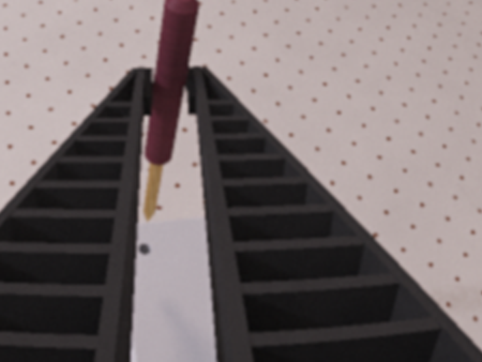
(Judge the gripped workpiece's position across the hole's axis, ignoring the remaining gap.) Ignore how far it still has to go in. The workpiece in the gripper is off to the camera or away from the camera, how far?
To the camera, 7.3 mm.
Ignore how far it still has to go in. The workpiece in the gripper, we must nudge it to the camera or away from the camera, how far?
Away from the camera, 7.3 mm.
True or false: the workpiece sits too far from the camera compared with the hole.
False
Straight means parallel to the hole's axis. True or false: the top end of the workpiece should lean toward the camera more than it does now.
True
